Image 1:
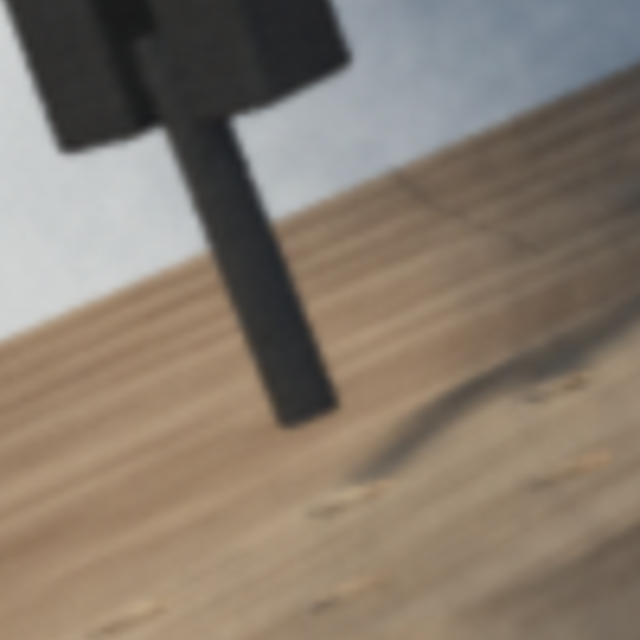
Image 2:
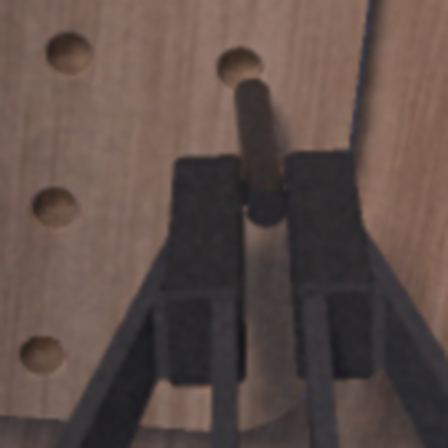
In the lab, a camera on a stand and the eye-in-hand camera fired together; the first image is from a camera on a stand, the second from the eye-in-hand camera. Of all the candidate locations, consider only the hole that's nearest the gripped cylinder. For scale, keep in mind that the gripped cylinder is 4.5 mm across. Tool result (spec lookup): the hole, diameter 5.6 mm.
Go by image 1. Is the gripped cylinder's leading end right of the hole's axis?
no

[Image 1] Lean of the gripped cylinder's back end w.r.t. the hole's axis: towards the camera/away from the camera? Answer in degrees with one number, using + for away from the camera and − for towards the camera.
2.1

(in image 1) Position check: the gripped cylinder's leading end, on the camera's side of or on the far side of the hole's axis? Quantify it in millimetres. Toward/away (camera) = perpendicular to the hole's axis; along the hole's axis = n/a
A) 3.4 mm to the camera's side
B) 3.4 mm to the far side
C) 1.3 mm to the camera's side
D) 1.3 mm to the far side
D

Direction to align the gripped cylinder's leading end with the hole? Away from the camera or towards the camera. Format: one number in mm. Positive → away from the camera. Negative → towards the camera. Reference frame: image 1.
-1.3

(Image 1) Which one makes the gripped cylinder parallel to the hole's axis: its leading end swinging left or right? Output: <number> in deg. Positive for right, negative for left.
-1.5
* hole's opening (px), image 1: (350, 498)
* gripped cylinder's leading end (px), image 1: (310, 417)
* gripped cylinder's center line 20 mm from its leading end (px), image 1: (199, 130)
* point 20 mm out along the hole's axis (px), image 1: (248, 211)
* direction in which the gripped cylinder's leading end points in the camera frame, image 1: [0.33, 0.89, 0.31]
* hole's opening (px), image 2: (240, 71)
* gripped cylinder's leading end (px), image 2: (252, 94)
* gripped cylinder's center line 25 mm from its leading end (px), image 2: (265, 200)
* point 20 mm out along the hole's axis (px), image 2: (240, 146)
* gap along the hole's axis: 5.7 mm
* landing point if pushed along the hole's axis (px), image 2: (251, 74)
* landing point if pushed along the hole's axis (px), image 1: (339, 498)
